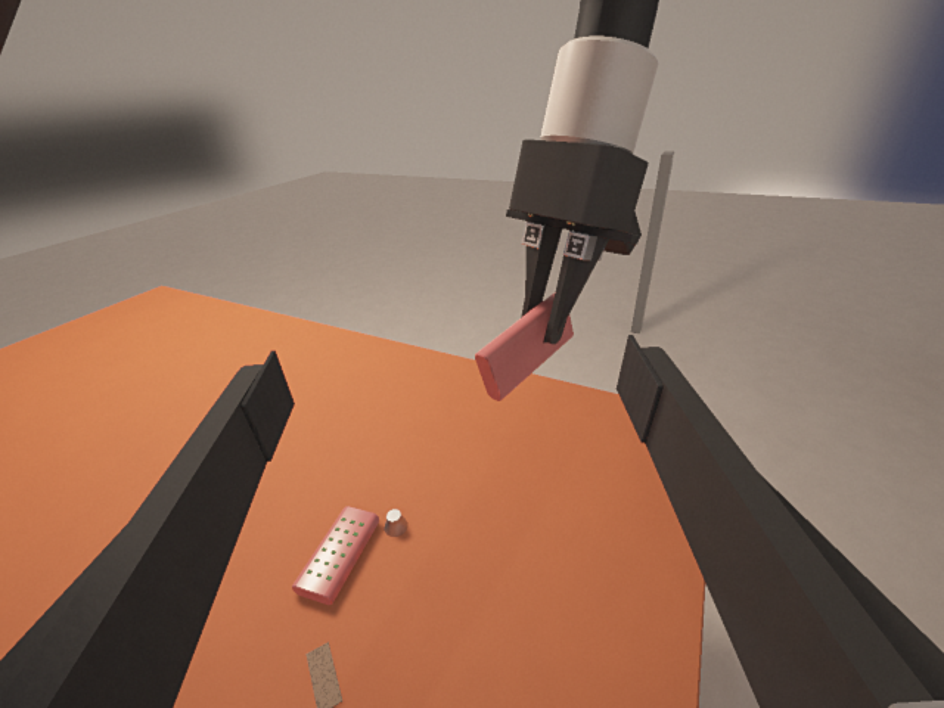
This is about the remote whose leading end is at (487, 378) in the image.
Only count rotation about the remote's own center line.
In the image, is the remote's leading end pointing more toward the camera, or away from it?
Toward
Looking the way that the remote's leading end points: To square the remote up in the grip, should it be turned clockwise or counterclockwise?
Counterclockwise
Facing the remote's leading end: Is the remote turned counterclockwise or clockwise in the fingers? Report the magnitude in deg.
Counterclockwise, 11°
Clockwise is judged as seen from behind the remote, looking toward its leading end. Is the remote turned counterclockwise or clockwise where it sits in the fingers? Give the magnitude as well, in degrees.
Clockwise, 11°
